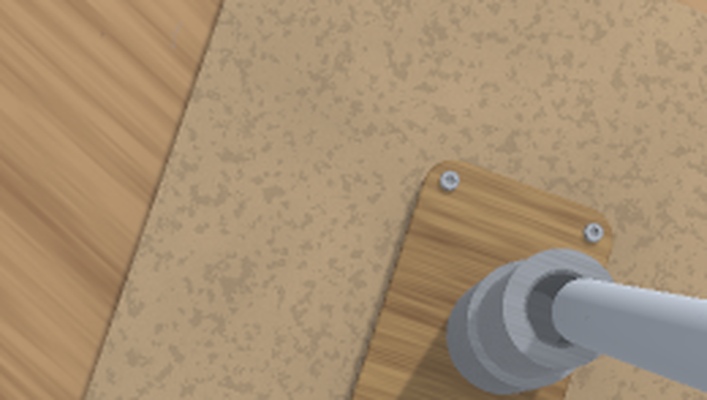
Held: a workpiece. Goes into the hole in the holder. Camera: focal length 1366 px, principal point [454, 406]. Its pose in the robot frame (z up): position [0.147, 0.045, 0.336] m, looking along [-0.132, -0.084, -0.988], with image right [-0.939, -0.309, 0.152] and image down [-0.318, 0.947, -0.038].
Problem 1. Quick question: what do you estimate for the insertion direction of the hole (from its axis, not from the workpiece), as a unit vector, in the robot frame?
[0.00, 0.00, -1.00]

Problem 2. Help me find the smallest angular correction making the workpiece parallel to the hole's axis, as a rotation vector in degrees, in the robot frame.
[9, 4, 0]

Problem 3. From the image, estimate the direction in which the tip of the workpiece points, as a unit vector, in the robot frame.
[0.07, -0.16, -0.98]

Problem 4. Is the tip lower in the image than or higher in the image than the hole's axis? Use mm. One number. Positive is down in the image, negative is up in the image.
0.6

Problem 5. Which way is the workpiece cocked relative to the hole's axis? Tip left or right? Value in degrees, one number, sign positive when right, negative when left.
-1

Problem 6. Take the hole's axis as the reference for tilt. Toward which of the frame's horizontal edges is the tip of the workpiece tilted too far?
Toward the top edge

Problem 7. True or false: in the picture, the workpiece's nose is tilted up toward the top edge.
True

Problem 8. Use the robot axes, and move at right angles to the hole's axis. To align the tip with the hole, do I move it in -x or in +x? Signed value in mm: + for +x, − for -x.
3.8

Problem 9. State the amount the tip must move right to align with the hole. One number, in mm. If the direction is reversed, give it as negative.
-3.8

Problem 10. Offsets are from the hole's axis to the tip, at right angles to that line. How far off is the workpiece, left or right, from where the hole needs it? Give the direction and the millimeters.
3.8 mm right
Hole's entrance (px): [562, 308]
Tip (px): [583, 311]
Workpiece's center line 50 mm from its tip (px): [670, 335]
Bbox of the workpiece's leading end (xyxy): [551, 278, 615, 344]
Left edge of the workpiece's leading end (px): [551, 311]
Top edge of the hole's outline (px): [562, 273]
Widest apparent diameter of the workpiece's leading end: 66 px
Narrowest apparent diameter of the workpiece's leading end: 63 px
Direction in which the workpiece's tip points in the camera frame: [-0.16, -0.14, 0.98]
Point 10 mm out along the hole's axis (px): [575, 302]

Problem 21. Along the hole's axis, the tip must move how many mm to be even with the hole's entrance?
Hard to tell when looking along the axis: about 0 to 10 mm. A side view would settle it.
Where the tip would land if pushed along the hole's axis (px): [582, 312]
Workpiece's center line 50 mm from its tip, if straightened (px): [667, 275]
